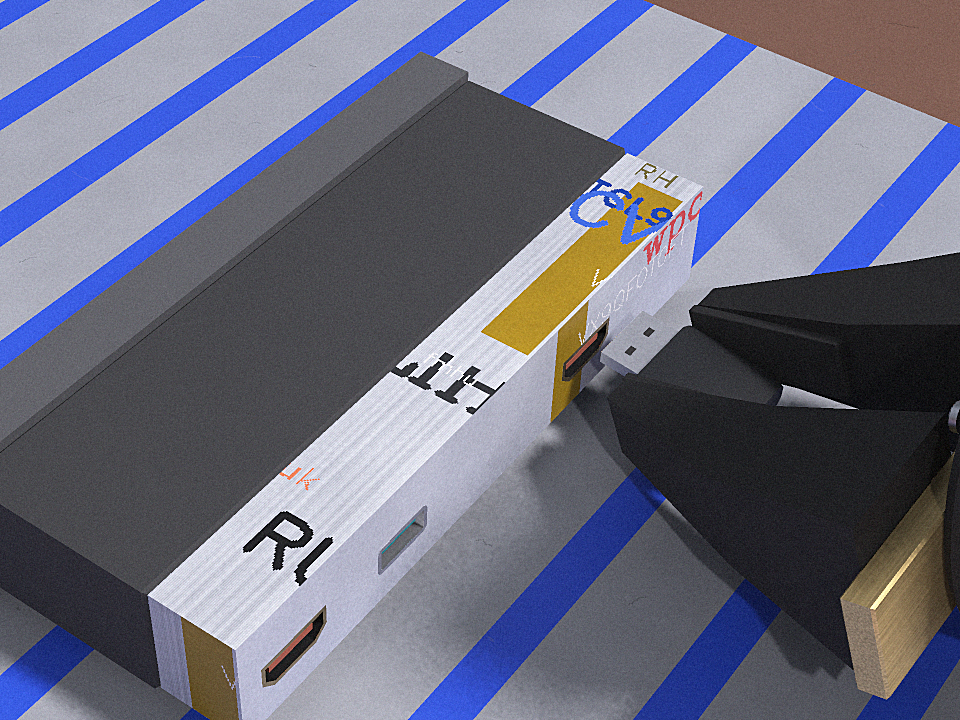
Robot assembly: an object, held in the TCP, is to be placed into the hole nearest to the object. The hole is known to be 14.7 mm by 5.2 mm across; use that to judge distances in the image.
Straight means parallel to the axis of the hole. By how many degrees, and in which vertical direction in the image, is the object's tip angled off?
5° up
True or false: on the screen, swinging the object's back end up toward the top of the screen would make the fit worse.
False
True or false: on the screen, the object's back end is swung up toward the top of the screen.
False
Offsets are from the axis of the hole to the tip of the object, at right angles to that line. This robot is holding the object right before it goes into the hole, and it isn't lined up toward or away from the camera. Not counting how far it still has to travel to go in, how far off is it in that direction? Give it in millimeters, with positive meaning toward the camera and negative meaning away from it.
-1.4 mm
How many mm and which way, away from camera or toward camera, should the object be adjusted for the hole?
1.4 mm toward the camera.
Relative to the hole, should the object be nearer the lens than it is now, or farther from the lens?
Nearer
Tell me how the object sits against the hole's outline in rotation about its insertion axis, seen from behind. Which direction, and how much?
Counterclockwise, 4 degrees
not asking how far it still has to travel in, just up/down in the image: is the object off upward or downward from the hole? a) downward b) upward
b
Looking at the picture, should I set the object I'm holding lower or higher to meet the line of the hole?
lower
